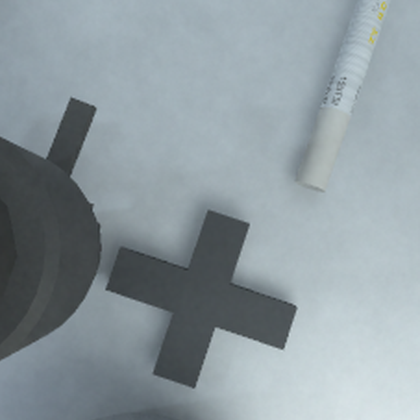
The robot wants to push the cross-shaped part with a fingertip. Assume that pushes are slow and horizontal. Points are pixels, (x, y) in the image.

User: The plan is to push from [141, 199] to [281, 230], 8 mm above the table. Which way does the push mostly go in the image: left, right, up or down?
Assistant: right

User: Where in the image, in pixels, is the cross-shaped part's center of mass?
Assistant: [201, 297]

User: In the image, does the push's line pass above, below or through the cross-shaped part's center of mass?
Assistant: Above it

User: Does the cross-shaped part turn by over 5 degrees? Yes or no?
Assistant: Yes
